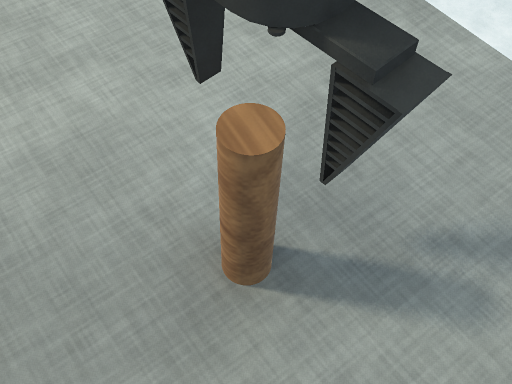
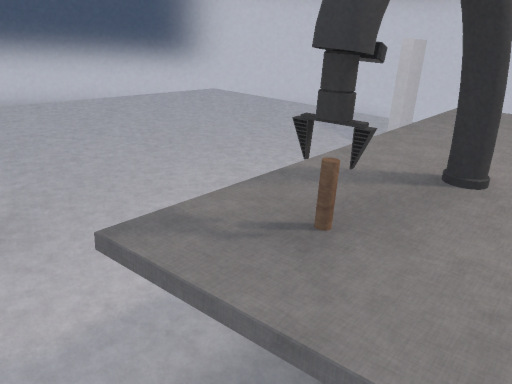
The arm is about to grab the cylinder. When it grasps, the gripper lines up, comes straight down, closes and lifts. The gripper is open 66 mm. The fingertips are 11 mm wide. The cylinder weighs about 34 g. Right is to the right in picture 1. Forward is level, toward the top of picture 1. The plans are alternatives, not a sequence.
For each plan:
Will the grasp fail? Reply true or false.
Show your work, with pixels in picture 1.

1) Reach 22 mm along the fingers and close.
Open fingertips: (212, 114) and (322, 206)
Their height above the table: 80 mm
Way in: clear.
The fingers overlap it by 25 mm from their tips.
Width at the pads: 25 mm
Once gripped, the pads press on it about 5° from head-on.
Weight: about 34 g
Center of mass: (248, 206), 9 mm horizontally from the middle of where it's gripped
The pads can hold that.
Answer: false

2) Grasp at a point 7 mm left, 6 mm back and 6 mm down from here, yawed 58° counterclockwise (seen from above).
Open fingertips: (164, 156) and (331, 134)
Their height above the table: 95 mm
Way in: clear.
The fingers overlap it by 10 mm from their tips.
Width at the pads: 25 mm
Once gripped, the pads press on it head-on.
Weight: about 34 g
Center of mass: (248, 206), 0 mm horizontally from the middle of where it's gripped
The pads can hold that.
Answer: false

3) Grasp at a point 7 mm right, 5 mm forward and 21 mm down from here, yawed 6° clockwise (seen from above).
Open fingertips: (234, 101) and (333, 198)
Their height above the table: 81 mm
Way in: clear.
The fingers overlap it by 24 mm from their tips.
They meet a corner or a slope.
That's too steep for friction to hold.
Answer: true

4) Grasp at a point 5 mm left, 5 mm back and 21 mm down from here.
Open fingertips: (200, 122) and (311, 216)
Their height above the table: 80 mm
Way in: clear.
The fingers overlap it by 25 mm from their tips.
Width at the pads: 25 mm
Once gripped, the pads press on it head-on.
Weight: about 34 g
Center of mass: (248, 206), 1 mm horizontally from the middle of where it's gripped
The pads can hold that.
Answer: false

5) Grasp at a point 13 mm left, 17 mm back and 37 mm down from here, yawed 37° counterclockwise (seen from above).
Open fingertips: (157, 199) and (310, 224)
Their height above the table: 64 mm
Way in: clear.
The fingers overlap it by 41 mm from their tips.
Width at the pads: 25 mm
Once gripped, the pads press on it about 15° from head-on.
Weight: about 34 g
Center of mass: (248, 206), 10 mm horizontally from the middle of where it's gripped
The pads can hold that.
Answer: false
